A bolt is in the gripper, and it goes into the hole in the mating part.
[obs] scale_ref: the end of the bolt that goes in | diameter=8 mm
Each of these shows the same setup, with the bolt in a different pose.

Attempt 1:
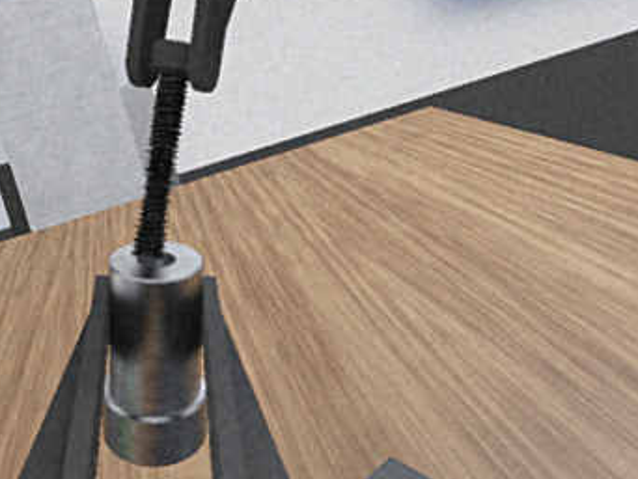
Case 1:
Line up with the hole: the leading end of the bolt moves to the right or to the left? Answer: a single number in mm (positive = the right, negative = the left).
+2
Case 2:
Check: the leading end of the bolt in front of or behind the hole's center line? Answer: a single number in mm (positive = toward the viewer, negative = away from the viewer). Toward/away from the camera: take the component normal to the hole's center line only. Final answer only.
+4
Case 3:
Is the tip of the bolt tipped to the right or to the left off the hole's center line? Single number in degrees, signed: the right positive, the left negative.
-8.1
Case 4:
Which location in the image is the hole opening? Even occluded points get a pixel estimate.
[156, 259]
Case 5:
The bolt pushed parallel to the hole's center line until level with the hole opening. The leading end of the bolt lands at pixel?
[147, 266]
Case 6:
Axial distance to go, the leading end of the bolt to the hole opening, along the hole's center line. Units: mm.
2 mm

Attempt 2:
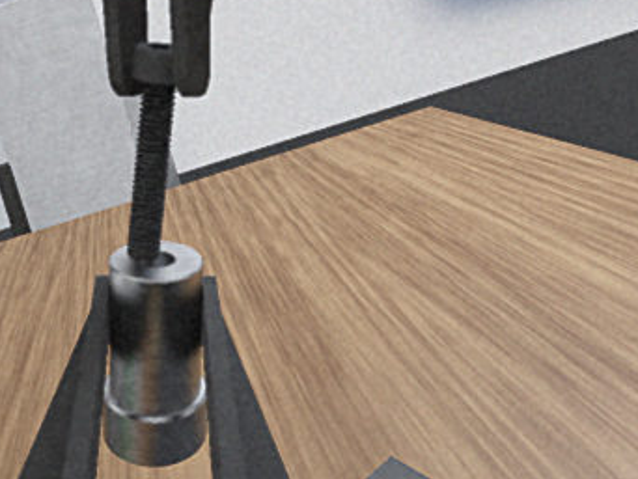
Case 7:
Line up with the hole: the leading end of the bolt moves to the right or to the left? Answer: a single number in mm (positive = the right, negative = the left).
+3
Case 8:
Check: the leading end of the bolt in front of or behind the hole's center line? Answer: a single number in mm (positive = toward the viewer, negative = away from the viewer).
-1
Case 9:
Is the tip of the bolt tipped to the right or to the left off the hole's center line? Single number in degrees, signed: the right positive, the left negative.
-4.8
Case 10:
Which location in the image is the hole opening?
[156, 259]
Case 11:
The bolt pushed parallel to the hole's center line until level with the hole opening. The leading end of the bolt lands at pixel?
[143, 256]
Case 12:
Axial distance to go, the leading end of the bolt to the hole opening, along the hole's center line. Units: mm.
1 mm

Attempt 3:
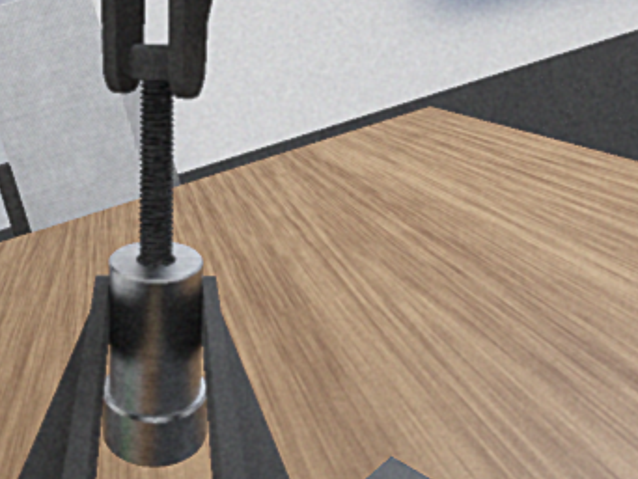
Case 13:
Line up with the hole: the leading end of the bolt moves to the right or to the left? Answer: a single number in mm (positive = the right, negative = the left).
0
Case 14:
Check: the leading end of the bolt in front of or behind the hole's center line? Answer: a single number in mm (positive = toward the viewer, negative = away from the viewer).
0
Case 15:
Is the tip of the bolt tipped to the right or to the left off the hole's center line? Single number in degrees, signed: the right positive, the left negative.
0.0
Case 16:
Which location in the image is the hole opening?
[156, 259]
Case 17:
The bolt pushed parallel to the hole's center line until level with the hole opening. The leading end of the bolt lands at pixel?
[156, 259]
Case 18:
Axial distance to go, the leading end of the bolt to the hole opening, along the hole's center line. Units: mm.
0 mm

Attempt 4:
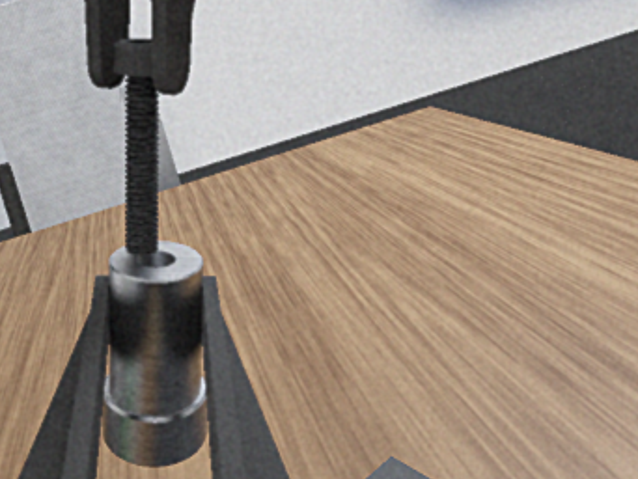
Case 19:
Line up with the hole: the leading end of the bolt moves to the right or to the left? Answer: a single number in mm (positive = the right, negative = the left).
+3
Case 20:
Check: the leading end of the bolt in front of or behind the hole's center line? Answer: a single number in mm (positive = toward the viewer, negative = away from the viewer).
-3
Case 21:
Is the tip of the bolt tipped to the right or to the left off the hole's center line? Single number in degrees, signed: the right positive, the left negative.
+0.2
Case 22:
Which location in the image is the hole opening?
[156, 259]
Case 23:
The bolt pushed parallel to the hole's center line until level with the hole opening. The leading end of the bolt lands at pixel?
[141, 254]
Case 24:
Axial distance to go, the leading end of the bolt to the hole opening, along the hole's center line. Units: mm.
1 mm

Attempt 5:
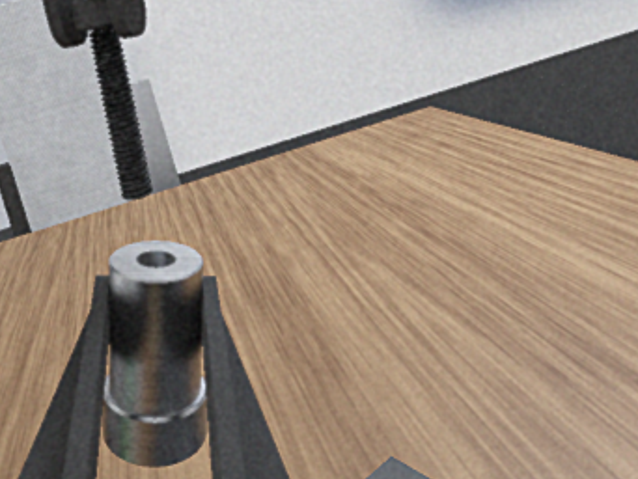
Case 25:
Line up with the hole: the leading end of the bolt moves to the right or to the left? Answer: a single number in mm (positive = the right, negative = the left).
+4
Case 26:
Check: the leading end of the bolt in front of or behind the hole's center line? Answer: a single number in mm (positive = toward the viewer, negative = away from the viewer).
-10
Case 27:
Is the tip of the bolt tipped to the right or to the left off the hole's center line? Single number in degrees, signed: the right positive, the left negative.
+11.7
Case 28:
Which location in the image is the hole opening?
[156, 259]
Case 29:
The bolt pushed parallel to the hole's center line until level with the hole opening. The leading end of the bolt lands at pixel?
[137, 242]
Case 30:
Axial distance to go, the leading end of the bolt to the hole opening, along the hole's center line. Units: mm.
12 mm

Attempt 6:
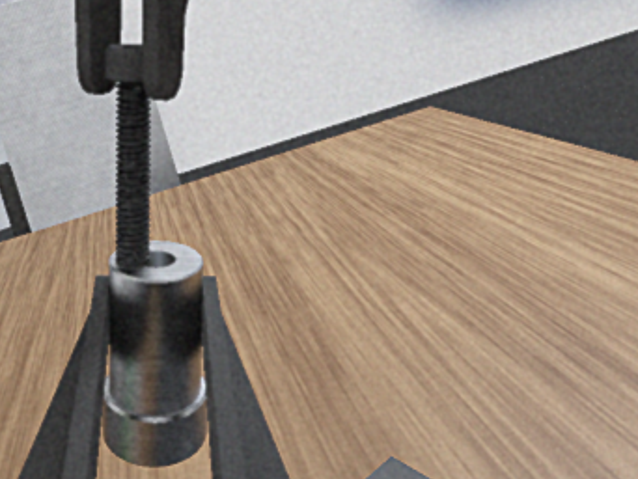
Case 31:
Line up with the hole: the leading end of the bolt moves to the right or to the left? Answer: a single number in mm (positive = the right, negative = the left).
+5
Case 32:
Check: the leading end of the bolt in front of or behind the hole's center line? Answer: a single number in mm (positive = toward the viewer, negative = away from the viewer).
+3
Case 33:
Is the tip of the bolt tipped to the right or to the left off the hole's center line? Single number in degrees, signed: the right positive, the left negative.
0.0
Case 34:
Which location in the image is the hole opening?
[156, 259]
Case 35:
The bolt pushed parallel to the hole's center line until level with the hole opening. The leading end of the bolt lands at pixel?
[132, 264]
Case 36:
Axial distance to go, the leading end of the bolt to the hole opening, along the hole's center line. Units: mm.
0 mm

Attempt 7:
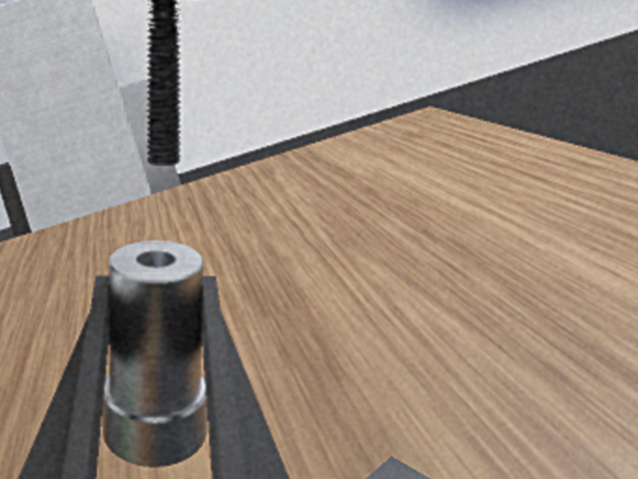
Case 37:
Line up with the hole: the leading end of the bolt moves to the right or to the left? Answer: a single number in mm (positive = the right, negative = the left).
-2
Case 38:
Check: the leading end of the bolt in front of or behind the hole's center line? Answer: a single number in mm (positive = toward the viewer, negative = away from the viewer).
-4
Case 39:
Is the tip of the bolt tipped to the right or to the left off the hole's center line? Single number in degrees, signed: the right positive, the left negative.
+0.6
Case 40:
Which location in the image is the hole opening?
[156, 259]
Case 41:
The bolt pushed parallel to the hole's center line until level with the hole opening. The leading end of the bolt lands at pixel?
[162, 252]
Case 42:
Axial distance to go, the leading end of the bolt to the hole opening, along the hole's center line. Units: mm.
22 mm

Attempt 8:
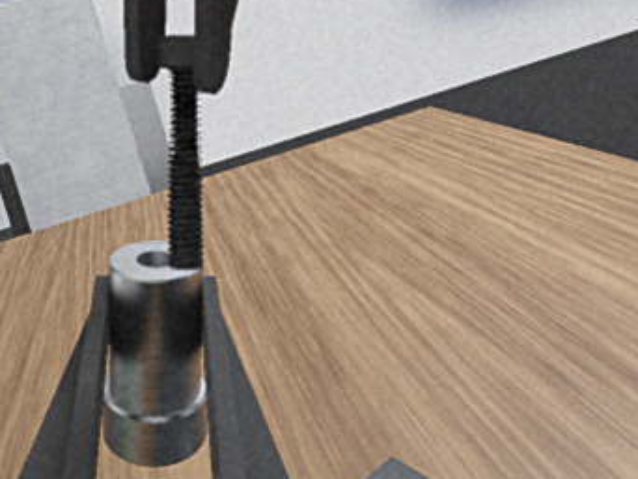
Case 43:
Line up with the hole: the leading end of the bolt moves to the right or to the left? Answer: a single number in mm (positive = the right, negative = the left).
-7
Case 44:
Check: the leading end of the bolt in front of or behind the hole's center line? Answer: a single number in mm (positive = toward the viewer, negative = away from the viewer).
+11
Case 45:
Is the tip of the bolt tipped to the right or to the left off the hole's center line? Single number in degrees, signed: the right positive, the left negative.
+0.7
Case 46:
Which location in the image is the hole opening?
[156, 259]
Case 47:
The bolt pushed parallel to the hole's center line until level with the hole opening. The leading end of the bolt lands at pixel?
[185, 281]
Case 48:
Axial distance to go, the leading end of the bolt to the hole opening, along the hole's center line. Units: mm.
3 mm
